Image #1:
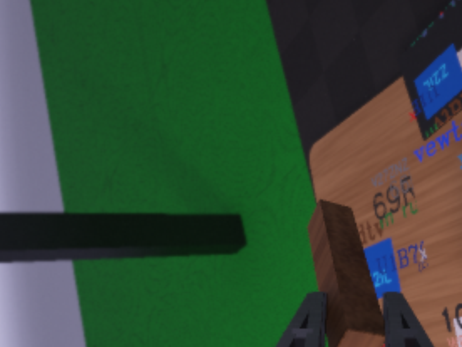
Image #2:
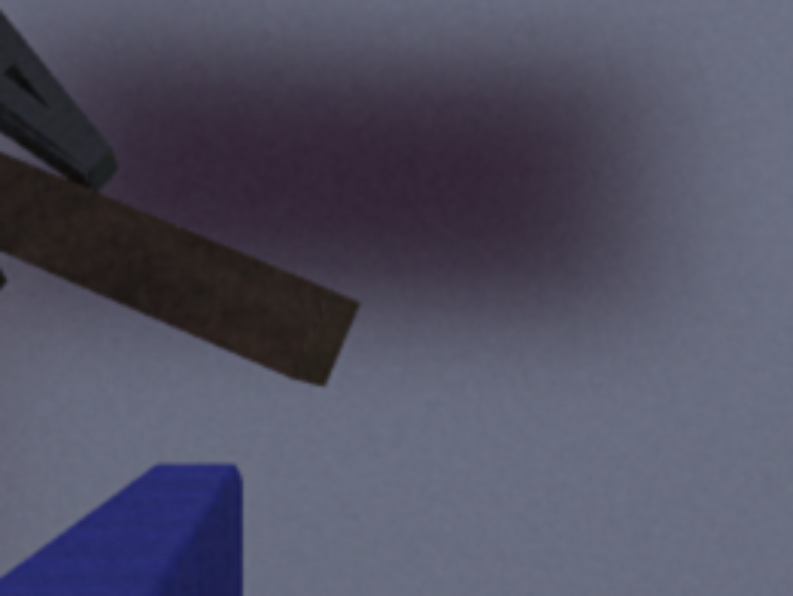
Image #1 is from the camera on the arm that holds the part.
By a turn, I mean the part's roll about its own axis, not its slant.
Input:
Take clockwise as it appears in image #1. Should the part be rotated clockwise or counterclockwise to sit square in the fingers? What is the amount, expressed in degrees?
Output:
Counterclockwise, 23°

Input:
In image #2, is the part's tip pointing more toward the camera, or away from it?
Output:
Toward

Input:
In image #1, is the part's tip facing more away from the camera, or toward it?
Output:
Away
